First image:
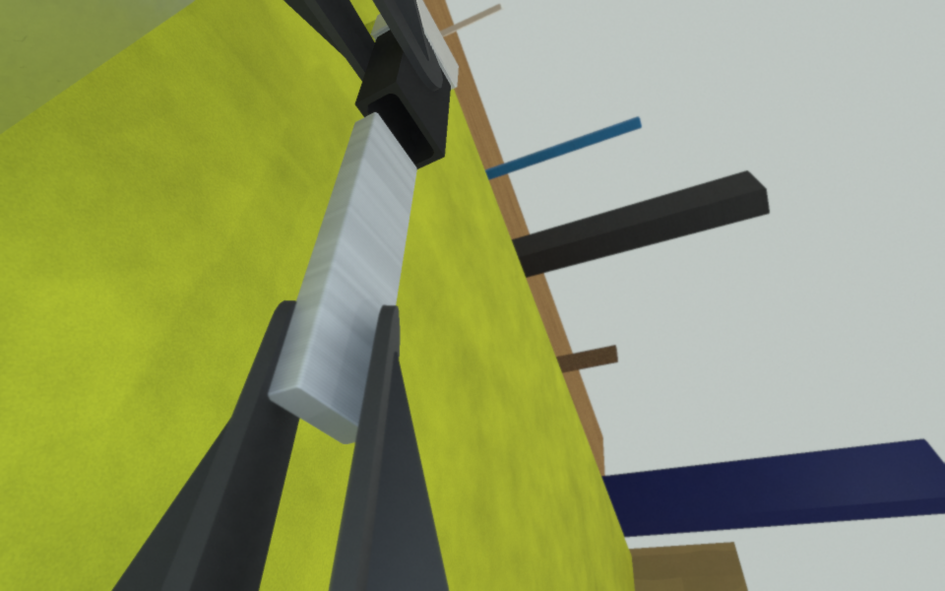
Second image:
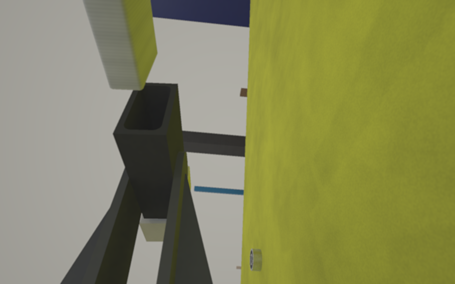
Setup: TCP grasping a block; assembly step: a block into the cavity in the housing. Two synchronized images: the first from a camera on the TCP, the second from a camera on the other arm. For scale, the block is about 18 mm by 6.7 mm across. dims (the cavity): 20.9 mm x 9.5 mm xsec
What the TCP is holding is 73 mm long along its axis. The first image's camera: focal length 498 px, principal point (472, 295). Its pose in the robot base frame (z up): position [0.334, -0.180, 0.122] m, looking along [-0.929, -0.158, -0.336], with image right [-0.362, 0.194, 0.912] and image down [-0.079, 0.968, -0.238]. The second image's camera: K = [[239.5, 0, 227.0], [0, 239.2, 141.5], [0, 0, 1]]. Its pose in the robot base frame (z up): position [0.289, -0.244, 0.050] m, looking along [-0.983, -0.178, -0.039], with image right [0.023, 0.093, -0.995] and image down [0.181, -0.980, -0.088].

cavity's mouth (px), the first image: (401, 131)
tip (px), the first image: (387, 146)
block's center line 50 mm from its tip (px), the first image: (350, 302)
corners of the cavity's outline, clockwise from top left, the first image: (363, 106), (394, 90), (436, 154), (408, 168)
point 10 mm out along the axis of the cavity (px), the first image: (397, 152)
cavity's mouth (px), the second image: (149, 105)
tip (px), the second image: (136, 69)
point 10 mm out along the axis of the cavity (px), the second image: (143, 72)
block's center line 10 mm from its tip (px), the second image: (126, 23)
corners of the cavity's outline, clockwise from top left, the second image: (140, 85), (171, 86), (160, 130), (121, 129)
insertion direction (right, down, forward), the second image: [-0.06, 0.72, 0.69]
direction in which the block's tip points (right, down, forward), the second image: [-0.07, 0.72, 0.69]
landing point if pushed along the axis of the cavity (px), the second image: (146, 114)
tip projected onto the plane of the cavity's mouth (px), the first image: (393, 119)
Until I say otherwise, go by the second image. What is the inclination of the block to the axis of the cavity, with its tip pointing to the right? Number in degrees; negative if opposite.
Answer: 0
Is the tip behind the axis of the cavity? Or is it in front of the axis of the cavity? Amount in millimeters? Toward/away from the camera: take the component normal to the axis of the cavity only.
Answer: in front, 4 mm
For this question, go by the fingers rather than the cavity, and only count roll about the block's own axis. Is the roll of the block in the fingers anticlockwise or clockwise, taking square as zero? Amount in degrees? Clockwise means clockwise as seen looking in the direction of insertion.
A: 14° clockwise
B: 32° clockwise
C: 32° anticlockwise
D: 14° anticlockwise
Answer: C
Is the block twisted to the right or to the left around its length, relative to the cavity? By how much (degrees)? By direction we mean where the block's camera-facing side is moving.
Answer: 0°
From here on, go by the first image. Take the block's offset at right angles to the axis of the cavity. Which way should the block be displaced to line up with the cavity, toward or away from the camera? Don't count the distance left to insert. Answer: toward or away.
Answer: away
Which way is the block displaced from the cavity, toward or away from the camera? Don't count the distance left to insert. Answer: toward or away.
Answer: toward
